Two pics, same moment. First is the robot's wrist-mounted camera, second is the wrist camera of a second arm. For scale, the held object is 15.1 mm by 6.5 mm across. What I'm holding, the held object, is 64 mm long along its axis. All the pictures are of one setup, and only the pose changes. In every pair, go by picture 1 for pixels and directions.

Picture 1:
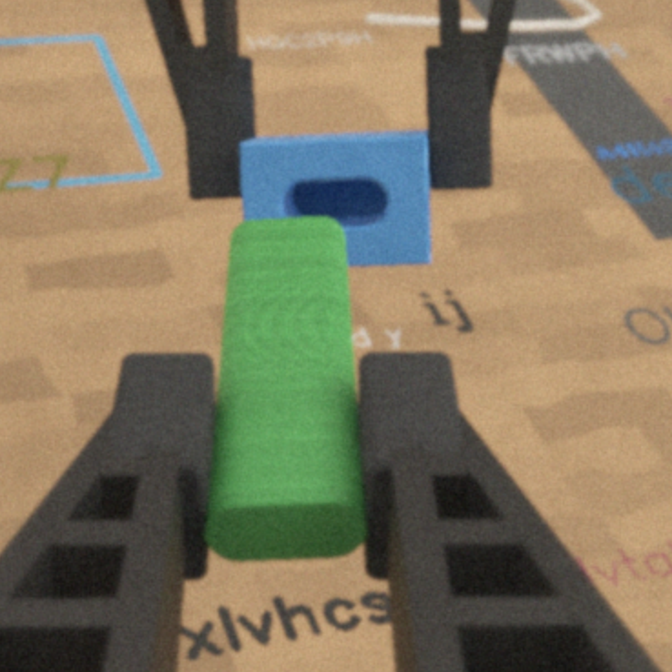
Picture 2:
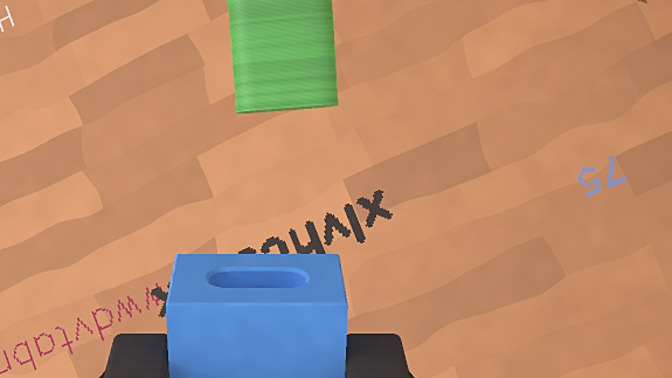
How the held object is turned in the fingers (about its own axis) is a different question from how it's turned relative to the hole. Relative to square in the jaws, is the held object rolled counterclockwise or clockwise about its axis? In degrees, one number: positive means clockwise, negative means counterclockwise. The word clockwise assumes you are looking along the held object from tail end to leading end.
-2.6

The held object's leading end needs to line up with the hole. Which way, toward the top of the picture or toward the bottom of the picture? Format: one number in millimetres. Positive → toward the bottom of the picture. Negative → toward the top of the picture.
-2.5

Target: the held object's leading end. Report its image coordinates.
(287, 240)

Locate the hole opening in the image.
(334, 204)

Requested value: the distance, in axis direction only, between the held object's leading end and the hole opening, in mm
26.3 mm

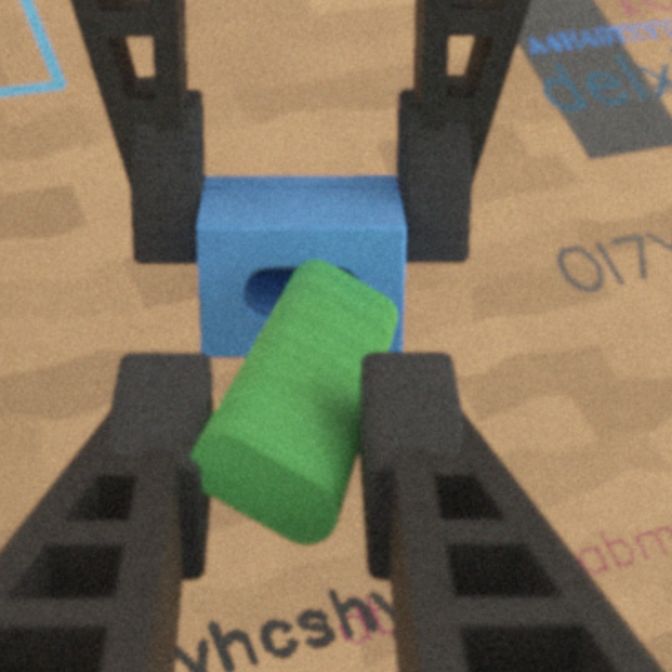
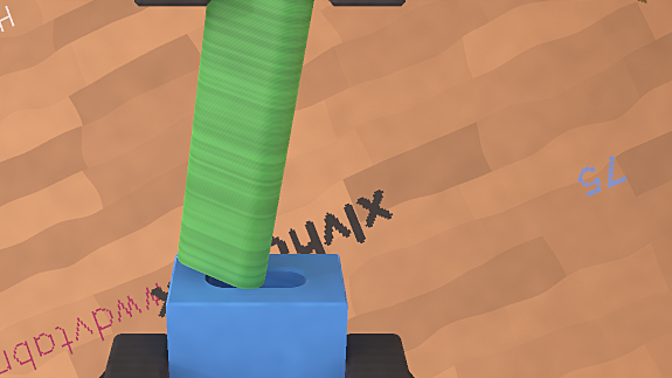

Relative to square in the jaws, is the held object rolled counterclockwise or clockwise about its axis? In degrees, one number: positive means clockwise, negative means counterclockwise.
29.0

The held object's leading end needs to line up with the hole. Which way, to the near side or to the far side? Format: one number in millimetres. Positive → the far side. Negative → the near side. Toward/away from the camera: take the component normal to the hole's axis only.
-0.4

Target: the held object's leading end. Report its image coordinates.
(345, 299)

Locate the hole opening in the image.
(301, 294)

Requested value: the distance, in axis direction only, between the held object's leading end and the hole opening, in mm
1.5 mm

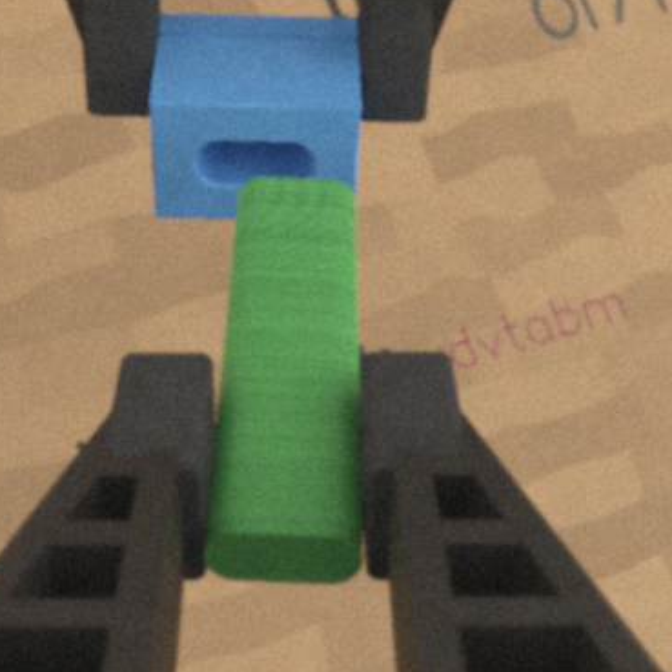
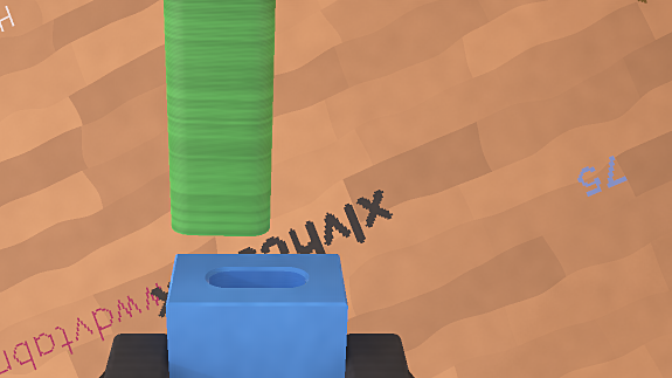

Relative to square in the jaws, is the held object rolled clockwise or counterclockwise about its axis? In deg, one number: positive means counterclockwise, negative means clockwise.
-2.3

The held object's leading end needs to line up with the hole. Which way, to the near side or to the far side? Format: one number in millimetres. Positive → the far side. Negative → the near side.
1.1

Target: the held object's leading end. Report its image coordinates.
(296, 199)

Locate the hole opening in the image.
(254, 165)

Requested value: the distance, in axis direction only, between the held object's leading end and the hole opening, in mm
9.1 mm

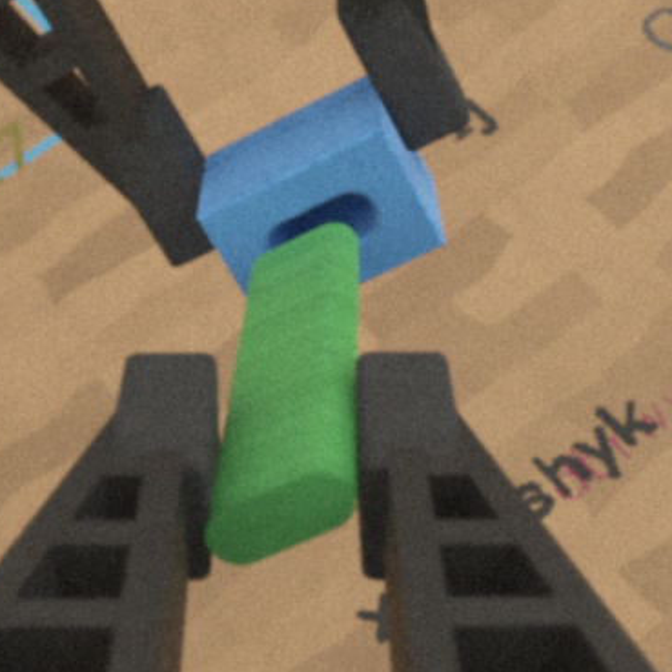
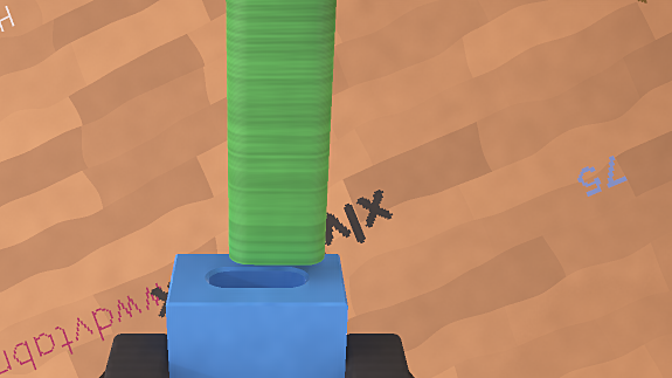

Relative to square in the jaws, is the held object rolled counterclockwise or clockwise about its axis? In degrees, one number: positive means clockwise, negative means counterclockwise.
-27.4

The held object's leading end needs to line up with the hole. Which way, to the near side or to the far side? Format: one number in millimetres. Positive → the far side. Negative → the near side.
-2.4

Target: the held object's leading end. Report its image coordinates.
(305, 259)

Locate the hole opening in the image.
(321, 232)

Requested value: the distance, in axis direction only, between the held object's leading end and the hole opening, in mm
3.3 mm

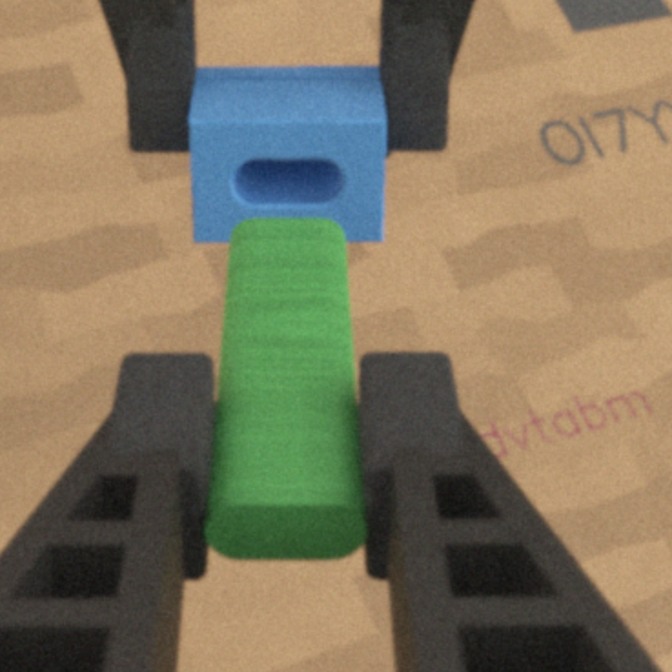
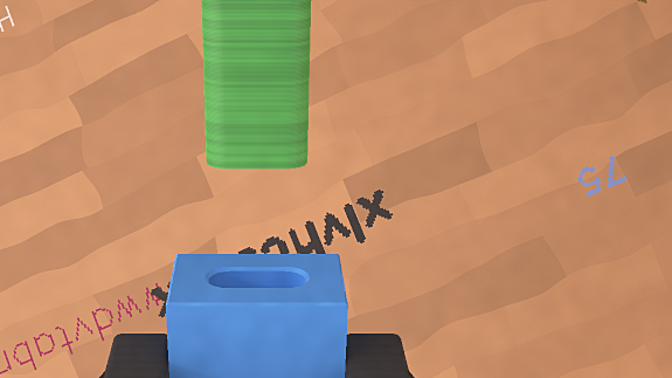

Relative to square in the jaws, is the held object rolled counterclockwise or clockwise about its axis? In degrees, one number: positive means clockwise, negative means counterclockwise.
0.0

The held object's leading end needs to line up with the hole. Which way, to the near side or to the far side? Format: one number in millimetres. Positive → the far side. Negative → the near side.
0.0

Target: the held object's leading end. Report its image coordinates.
(287, 240)

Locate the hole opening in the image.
(287, 183)

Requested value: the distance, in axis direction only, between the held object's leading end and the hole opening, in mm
19.0 mm

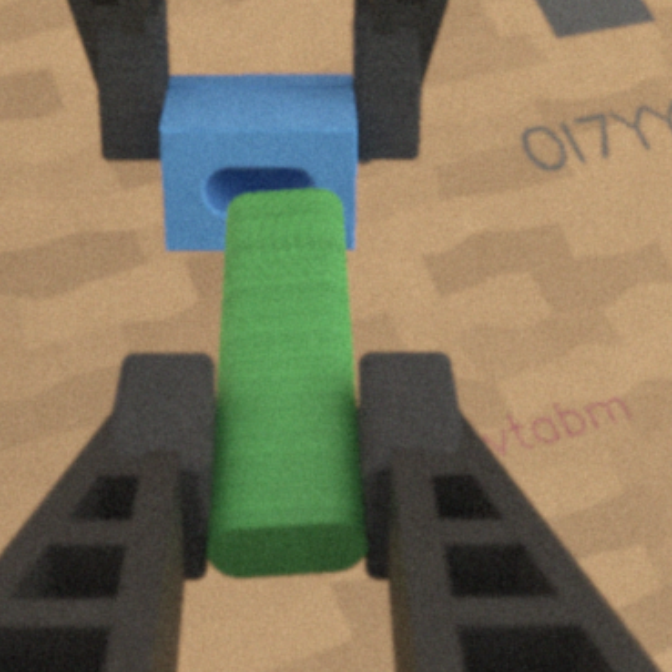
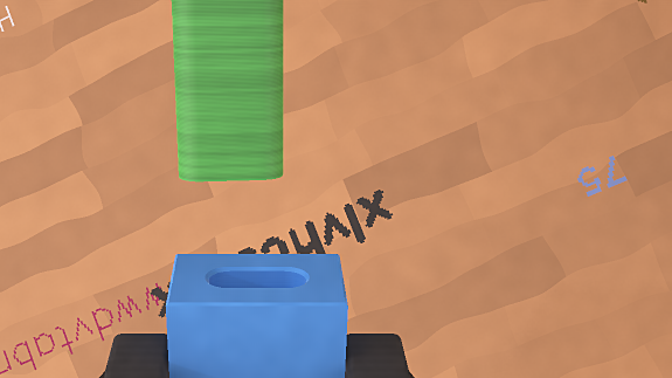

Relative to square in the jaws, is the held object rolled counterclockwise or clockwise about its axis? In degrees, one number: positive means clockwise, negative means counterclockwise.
-4.4

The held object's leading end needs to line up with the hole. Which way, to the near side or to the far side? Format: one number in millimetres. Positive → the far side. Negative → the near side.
5.3

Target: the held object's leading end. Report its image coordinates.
(284, 212)

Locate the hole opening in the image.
(259, 192)

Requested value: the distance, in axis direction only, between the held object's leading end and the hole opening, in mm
18.7 mm
